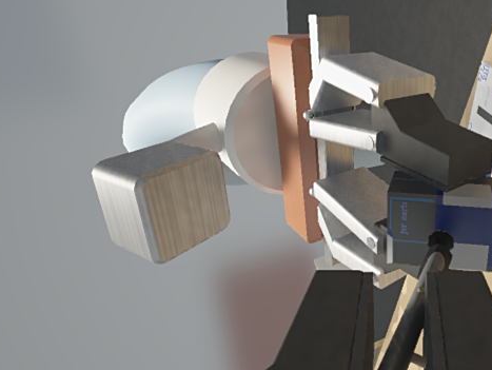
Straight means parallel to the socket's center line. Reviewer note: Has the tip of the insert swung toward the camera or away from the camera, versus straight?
The tip has swung 4° away from the camera.
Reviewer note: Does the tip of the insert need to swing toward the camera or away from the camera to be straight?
The tip needs to swing 4° toward the camera.
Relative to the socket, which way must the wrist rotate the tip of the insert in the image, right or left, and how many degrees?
Left, 11 degrees
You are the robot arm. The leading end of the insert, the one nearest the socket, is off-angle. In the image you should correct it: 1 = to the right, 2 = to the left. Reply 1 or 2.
2
